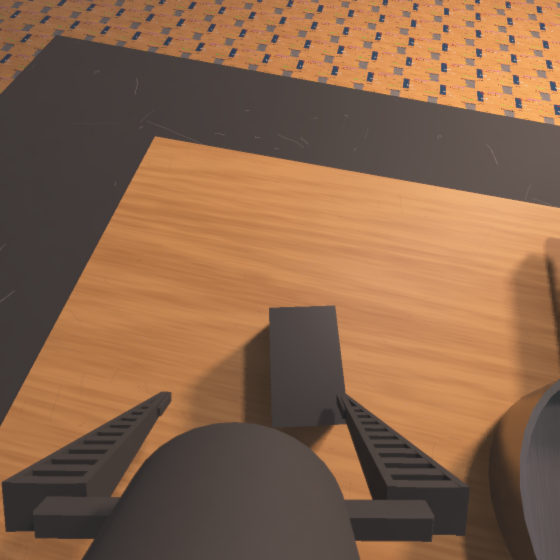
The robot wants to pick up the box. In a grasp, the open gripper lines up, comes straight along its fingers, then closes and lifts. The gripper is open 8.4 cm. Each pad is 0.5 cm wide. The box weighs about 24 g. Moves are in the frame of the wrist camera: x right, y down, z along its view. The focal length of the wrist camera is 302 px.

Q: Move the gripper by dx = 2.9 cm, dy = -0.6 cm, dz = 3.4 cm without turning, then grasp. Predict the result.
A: It's held firmly, and lifts cleanly.

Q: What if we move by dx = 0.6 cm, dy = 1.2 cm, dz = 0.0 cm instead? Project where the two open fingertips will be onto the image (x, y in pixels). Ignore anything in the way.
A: (182, 420) and (347, 422)

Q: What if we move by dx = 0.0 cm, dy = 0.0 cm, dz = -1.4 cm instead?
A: (160, 408) and (342, 410)

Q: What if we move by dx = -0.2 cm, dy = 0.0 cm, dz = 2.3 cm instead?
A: (182, 381) and (325, 383)

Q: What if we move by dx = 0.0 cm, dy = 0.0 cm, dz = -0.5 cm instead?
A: (168, 399) and (338, 402)

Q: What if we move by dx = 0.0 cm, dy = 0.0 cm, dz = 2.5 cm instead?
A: (187, 379) and (328, 381)
